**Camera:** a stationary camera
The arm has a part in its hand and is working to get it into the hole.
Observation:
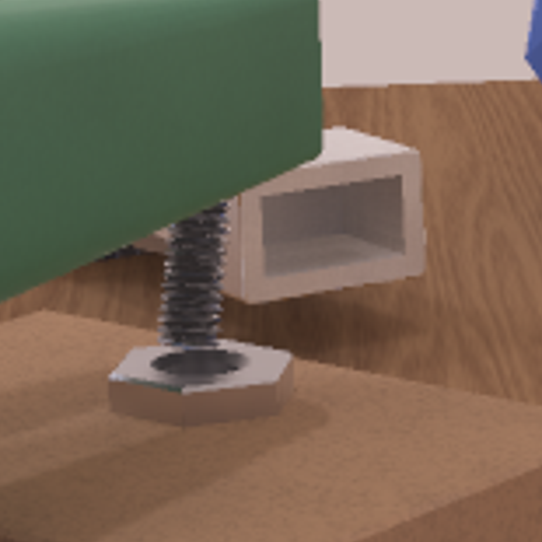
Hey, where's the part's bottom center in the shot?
(187, 345)
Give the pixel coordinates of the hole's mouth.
(200, 362)
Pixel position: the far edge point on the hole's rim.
(200, 351)
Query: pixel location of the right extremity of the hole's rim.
(240, 361)
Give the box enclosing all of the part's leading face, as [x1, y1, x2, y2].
[156, 340, 218, 350]
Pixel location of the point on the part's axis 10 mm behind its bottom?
(197, 237)
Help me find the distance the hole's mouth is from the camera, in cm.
31.5 cm
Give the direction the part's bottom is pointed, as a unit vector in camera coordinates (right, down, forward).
[-0.10, 1.00, -0.02]
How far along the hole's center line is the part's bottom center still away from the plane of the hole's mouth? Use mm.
0.7 mm
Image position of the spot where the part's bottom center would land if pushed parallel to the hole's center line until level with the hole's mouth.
(187, 353)
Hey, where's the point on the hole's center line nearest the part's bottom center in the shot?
(200, 354)
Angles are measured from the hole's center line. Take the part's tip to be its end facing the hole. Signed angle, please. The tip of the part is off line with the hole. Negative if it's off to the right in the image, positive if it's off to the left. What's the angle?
8°
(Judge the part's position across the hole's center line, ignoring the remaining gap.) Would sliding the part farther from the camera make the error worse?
Yes
